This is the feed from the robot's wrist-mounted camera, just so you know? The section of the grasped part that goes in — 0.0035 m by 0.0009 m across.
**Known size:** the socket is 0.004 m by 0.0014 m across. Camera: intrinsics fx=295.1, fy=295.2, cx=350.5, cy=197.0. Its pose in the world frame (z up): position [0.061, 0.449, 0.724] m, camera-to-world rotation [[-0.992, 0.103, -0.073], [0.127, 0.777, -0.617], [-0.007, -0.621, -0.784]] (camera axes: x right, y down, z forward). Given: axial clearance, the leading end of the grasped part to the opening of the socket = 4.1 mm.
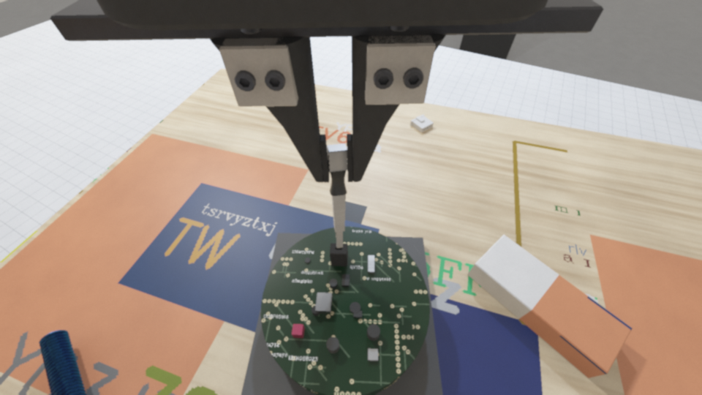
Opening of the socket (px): (338, 248)
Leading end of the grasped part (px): (339, 247)
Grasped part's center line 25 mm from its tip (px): (338, 212)
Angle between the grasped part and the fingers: 10°
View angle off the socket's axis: 29°
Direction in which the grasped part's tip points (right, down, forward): [-0.01, 0.77, 0.64]
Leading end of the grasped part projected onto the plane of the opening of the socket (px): (340, 250)
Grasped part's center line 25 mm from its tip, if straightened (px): (337, 220)
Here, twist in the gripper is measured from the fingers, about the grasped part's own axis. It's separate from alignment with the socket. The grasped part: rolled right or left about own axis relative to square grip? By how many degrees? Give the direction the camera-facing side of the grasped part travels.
Unclear from this view: probably between 2° right and 43° right. A closer look or another angle would help.
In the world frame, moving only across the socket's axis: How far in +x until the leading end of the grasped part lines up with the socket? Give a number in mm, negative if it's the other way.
1
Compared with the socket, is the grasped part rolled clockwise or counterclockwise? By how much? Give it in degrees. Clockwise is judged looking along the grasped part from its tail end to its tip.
Can't tell exactly from this view: somewhere between 7° clockwise and 34° counterclockwise. I'd look again from closer, or from another side.
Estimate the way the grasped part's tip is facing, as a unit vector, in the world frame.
[0.04, 0.20, -0.98]
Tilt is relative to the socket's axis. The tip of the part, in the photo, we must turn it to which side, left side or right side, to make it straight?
right
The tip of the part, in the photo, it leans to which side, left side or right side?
left
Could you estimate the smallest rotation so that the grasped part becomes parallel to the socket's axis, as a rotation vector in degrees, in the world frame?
[-12, 2, 0]
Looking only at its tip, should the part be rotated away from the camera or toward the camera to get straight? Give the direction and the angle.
Away from the camera, 12°
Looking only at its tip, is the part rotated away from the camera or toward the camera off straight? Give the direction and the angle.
Toward the camera, 12°
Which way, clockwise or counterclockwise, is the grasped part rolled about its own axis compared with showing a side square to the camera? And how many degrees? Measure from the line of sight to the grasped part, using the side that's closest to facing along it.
Unclear from this view: probably between 20° clockwise and 21° counterclockwise. A closer look or another angle would help.
